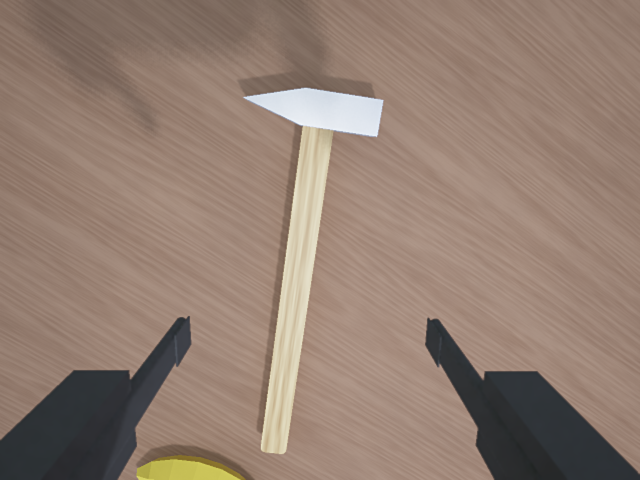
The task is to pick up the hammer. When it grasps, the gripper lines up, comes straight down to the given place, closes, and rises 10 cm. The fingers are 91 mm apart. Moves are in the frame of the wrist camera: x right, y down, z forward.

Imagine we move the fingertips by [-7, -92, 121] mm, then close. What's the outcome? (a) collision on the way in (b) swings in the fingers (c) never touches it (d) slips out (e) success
e

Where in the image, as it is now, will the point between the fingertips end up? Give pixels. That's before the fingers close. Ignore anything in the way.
[303, 157]

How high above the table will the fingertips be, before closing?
8 mm

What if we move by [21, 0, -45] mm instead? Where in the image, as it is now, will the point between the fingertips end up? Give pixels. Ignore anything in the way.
[379, 367]

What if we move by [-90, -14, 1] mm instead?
[77, 293]

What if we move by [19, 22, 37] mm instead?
[351, 359]

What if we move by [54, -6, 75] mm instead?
[406, 290]
